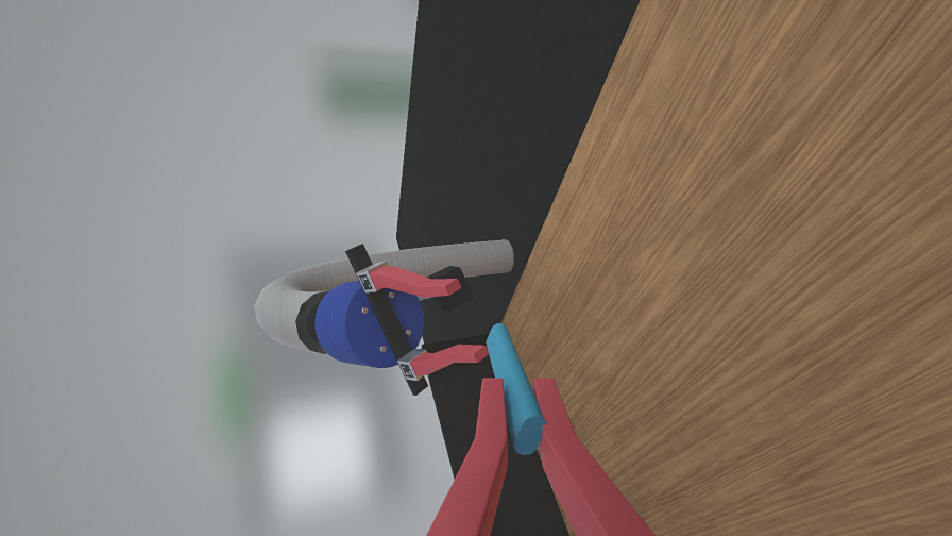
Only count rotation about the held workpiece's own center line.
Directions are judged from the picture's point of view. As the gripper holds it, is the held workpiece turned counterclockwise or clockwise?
clockwise
